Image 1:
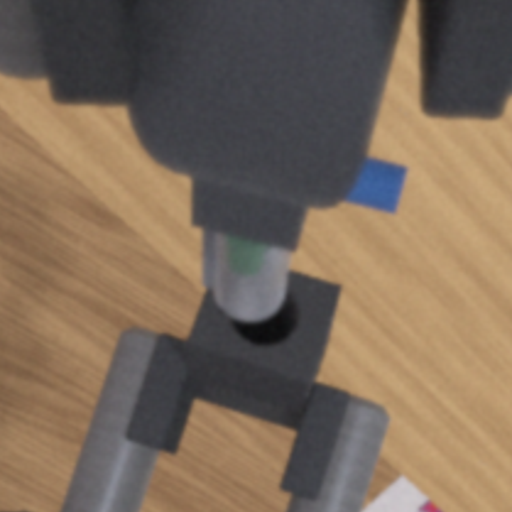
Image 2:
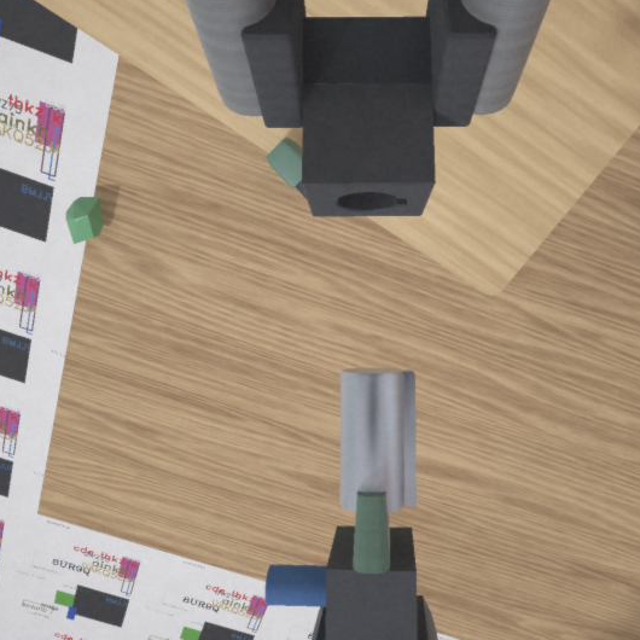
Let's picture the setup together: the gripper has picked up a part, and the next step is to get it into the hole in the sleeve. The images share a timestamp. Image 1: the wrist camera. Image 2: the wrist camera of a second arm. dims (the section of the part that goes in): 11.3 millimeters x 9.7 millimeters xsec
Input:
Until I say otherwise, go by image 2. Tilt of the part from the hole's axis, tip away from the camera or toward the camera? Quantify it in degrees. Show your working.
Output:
If it were straight, the part would be seen about 91° from end-on
It's seen about 96° from end-on
Its rear end leans 96 - 91 = 5° away from the camera, so its tip points toward the camera
So: 5° toward
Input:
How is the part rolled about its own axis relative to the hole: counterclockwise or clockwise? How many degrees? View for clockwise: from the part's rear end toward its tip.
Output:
3° counterclockwise
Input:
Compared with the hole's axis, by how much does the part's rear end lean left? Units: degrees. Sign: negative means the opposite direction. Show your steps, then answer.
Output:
Tip at (372, 370)
30 mm back along its center line: (372, 576)
If it were straight, that would be at (375, 584)
The difference has a component of 2.3 px left
At about 6.91 px/mm, that's 2.3 / 6.91 = 0.3 mm
Its rear end leans asin(0.3 / 30) = 1° that way, so its tip points right
So: 1
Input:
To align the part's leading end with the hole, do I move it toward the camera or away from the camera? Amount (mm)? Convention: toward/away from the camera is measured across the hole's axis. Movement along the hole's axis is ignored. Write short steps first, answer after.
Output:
Image 2: tip at (372, 370), hole at (367, 202)
Image 1: tip at (249, 290), hole at (264, 313)
Let g be the gap along the axis, d the offset away from image 2's camera, and s the offset to the right in image 2
s ≈ 0.4 mm
In image 2 it looks 25.1 mm out along the axis: 0.95 g + 0.3 d = 25.1
In image 1 it looks 3.0 mm out along the axis: 0.37 g + 0.9 d + 0.21 s = 3.0
Solving: g = 29.2 mm, d = -8.8 mm
So: 8.8 mm away
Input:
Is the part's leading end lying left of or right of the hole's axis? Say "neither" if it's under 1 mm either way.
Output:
neither
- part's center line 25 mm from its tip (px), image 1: (259, 188)
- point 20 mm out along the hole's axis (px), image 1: (268, 262)
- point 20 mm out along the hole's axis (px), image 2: (369, 315)
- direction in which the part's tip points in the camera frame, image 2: [0.00, -1.00, 0.08]
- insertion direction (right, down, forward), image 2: [-0.01, -0.99, 0.16]
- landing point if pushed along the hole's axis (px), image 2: (370, 186)
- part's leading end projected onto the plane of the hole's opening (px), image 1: (246, 361)
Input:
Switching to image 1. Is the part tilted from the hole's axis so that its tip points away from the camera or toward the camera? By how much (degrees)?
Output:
5° toward
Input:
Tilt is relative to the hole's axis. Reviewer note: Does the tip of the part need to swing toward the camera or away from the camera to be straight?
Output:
The tip needs to swing 5° away from the camera.
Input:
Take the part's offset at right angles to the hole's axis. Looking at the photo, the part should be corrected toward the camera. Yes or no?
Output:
No
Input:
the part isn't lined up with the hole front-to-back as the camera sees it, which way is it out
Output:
forward, toward the camera
